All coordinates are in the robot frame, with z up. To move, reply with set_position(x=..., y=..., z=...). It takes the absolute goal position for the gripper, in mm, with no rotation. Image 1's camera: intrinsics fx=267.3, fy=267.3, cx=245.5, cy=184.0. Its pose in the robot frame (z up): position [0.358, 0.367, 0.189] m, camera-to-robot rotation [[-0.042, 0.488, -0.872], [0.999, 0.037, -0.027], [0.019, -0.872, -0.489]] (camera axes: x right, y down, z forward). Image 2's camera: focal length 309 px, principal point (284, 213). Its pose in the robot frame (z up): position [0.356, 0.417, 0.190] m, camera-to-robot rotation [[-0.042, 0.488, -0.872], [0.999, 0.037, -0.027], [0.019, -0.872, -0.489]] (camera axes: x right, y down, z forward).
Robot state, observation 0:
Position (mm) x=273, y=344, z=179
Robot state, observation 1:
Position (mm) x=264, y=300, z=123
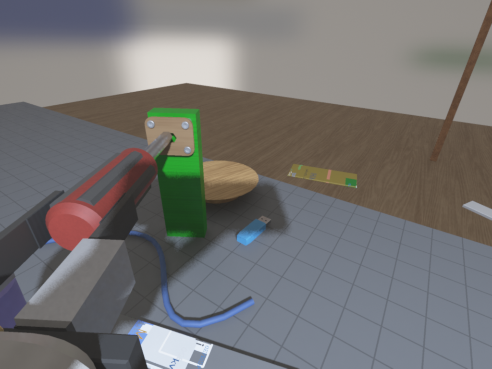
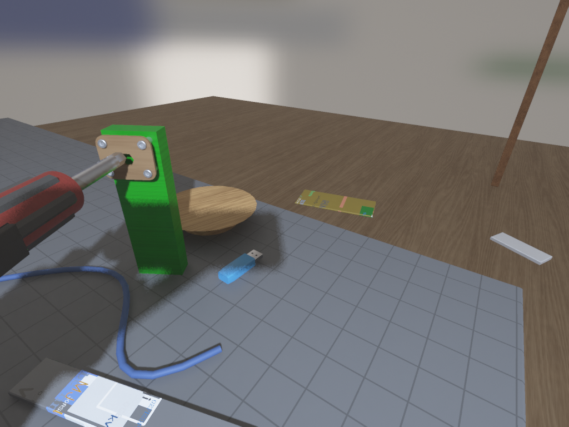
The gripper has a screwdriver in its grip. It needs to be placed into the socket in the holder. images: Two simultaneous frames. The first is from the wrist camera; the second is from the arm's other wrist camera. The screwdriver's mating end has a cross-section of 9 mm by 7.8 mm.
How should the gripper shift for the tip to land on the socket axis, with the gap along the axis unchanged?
set_position(x=264, y=300, z=119)
